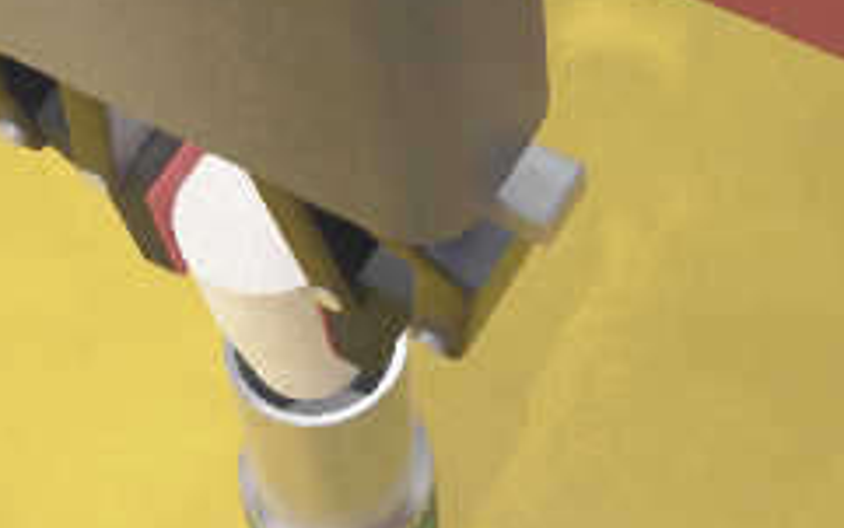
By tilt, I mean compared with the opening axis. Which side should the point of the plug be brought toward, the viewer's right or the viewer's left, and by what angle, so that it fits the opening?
The viewer's left, 3.7°
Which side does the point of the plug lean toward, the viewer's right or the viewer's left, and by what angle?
The viewer's right, 3.7°
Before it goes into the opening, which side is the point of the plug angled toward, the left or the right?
It's angled toward the right.
